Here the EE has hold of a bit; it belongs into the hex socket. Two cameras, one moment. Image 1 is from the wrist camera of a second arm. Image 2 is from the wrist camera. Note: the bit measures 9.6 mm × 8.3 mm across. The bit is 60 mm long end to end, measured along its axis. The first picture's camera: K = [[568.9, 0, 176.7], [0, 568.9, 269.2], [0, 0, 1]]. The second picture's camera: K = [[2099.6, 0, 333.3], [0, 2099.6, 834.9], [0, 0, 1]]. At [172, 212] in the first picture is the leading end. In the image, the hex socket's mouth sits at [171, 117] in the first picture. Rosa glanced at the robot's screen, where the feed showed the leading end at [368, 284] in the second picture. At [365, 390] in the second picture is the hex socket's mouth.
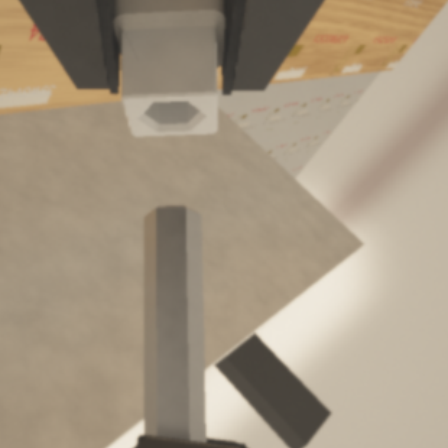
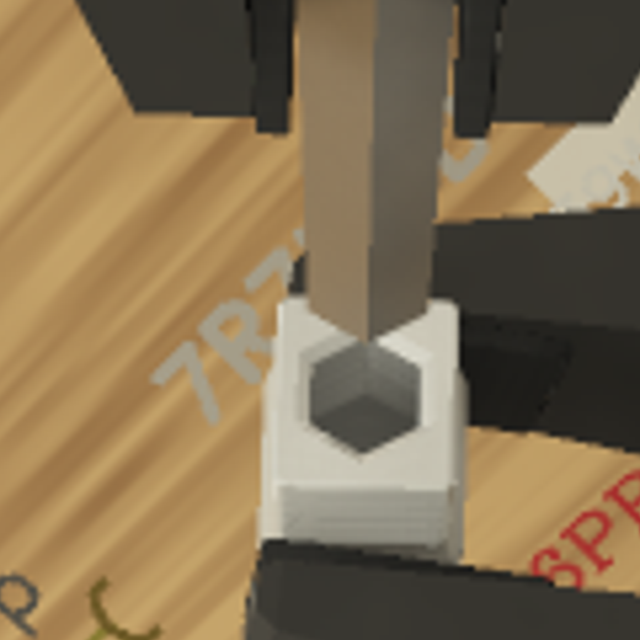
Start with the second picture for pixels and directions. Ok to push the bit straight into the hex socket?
Yes. It's lined up and straight, so slide it straight in.
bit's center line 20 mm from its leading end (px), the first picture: [173, 331]
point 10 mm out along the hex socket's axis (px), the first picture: [172, 170]
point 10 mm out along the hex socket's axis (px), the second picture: [366, 332]
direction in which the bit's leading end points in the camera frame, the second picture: [0.00, 0.21, 0.98]
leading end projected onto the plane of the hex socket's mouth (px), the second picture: [365, 391]
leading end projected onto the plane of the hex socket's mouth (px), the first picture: [172, 117]
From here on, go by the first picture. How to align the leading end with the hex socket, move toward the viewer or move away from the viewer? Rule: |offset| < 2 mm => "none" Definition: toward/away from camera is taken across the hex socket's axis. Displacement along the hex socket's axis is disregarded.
none
